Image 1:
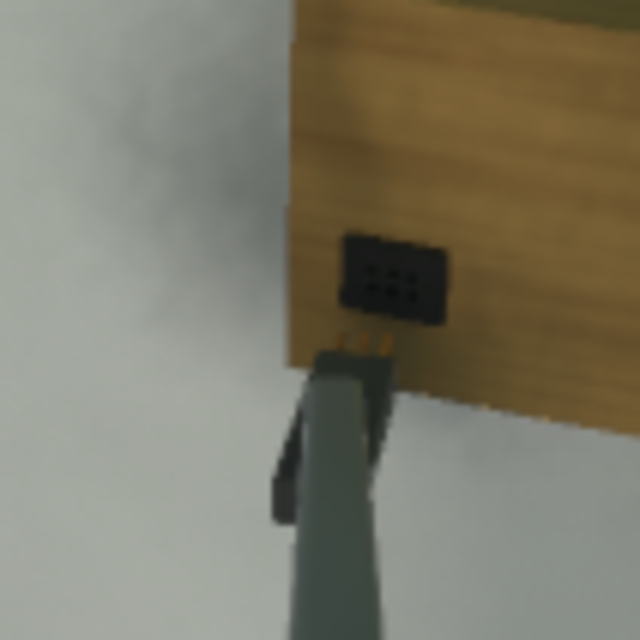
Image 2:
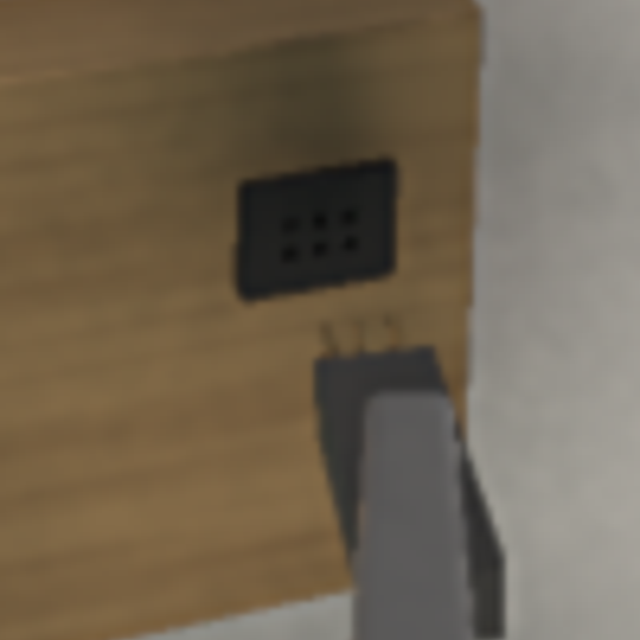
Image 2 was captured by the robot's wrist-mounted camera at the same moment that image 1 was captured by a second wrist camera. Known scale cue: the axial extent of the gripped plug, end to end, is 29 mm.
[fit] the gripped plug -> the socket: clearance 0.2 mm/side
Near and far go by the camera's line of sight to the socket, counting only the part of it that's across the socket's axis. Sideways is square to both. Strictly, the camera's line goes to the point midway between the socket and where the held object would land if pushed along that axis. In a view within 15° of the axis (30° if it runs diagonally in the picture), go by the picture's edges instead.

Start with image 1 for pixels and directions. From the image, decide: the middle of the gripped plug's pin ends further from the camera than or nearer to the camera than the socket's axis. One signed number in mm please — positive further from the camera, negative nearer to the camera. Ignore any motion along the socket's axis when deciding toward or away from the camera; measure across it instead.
-0.4
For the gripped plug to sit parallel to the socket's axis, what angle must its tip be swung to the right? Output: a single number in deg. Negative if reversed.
7
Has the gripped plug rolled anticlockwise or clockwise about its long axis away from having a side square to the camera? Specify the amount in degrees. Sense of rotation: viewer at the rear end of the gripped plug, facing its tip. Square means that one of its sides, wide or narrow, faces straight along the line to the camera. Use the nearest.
Can't tell exactly from this view: probably between 7 deg clockwise and 30 deg anticlockwise. I'd look again from closer, or from another side.
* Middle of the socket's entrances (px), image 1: (391, 283)
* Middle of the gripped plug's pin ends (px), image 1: (365, 345)
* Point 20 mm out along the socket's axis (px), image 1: (338, 375)
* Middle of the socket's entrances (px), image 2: (320, 236)
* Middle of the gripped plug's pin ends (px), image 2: (360, 338)
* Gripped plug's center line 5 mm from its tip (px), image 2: (372, 380)
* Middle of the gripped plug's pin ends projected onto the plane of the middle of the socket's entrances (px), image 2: (307, 238)
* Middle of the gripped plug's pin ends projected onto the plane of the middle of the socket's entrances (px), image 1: (400, 284)
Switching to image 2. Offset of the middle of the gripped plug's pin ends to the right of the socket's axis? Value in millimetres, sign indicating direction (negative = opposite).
-1.0
